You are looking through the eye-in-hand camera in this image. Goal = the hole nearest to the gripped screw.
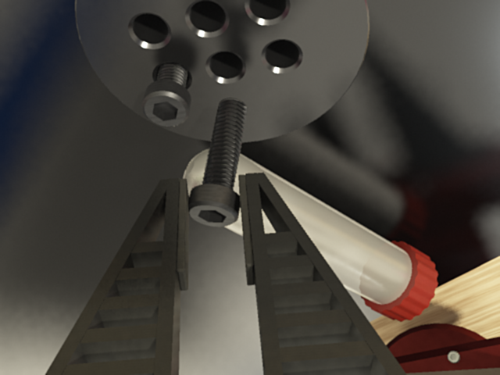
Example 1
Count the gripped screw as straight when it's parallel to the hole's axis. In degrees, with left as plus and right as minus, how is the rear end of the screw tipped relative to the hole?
+4°
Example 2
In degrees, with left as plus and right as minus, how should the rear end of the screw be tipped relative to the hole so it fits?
-4°
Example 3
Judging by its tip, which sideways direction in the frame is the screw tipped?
Right
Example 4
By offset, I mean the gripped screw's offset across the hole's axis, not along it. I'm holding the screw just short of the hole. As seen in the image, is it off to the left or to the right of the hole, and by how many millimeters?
To the right, 3.1 mm
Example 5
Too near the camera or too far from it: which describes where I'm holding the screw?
Too far from it.
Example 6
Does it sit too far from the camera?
Yes.
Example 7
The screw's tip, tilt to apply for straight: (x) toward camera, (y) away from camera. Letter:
y
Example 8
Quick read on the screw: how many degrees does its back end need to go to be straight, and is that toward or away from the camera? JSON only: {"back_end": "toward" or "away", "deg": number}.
{"back_end": "toward", "deg": 10}
